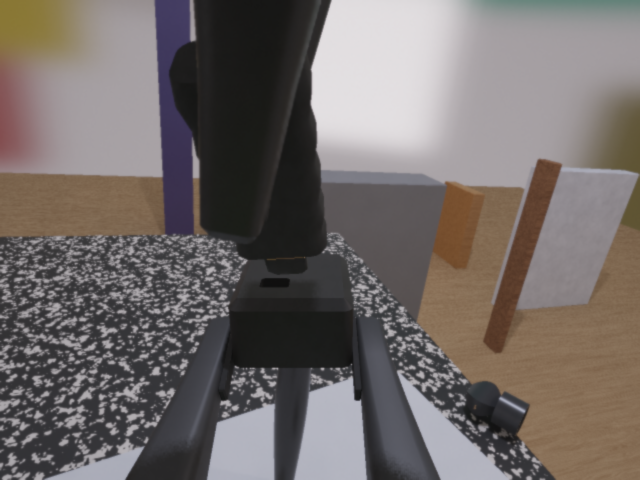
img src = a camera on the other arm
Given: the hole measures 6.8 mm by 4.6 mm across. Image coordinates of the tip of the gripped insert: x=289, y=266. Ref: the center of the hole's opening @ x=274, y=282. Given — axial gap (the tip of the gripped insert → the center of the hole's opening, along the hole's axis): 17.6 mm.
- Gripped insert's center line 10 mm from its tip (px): x=279, y=225
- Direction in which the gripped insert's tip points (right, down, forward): [0.07, 0.58, 0.81]
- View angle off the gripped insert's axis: 33 degrees
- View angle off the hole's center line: 62 degrees
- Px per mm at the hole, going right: 4.4
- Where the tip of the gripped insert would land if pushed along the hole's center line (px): x=292, y=361
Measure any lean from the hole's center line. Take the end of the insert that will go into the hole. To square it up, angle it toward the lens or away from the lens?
Toward the lens
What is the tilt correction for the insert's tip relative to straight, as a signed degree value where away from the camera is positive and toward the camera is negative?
-32°
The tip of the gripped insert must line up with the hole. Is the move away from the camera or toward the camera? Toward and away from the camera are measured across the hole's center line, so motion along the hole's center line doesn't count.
Away
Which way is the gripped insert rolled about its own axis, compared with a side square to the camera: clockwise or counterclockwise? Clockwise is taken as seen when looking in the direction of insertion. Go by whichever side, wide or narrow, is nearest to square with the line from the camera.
Clockwise
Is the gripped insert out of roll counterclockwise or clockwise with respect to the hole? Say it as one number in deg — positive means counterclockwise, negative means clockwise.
0
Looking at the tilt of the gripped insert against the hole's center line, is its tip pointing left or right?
Right
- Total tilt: 32 degrees
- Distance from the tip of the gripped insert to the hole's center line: 28.5 mm
